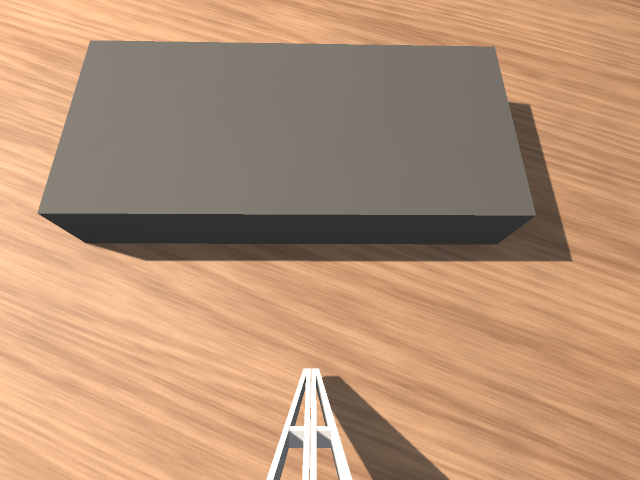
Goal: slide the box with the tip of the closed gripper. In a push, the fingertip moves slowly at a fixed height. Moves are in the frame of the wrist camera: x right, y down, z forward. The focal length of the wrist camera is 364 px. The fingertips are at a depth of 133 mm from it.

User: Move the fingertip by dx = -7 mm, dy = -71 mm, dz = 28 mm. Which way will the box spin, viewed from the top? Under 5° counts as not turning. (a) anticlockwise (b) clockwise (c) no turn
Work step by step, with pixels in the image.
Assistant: The push goes from [311, 374] to [296, 189].
In the image, it goes mostly up.
The center of mass is at [294, 142]. Projected to the push's height, it's at [295, 154].
The push's line passes through the center of mass.
Pushing up, through the center of mass, slides it with almost no turn.
Answer: c
